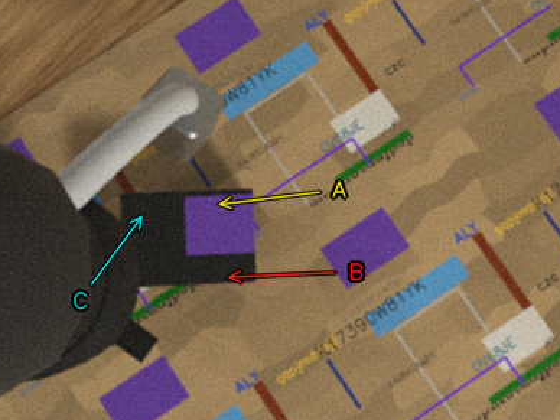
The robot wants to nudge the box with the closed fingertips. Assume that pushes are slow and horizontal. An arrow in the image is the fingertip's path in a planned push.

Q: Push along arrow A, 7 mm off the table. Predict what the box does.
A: It slides, and turns counterclockwise by about 20° (seen from above).
